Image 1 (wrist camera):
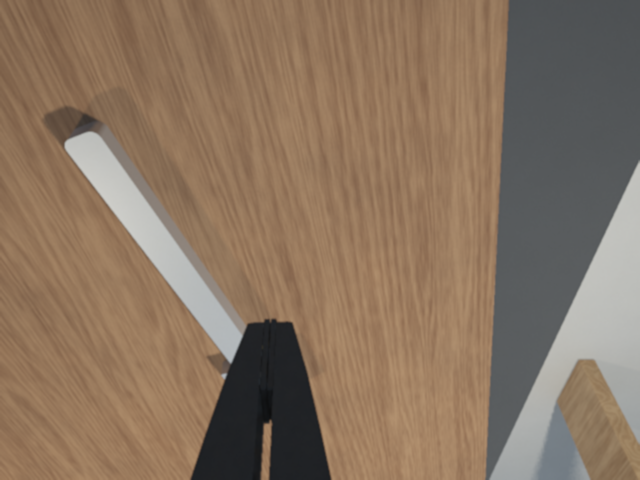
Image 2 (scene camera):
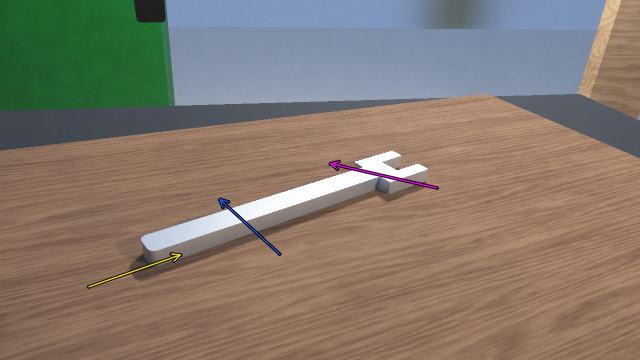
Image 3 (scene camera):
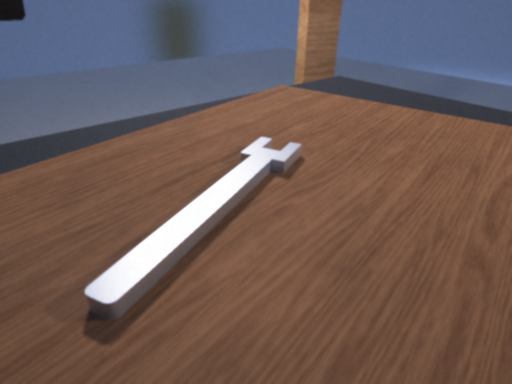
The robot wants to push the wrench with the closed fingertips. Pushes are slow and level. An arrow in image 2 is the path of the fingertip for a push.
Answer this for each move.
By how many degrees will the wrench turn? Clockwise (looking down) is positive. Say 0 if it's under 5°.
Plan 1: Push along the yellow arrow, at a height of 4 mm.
0
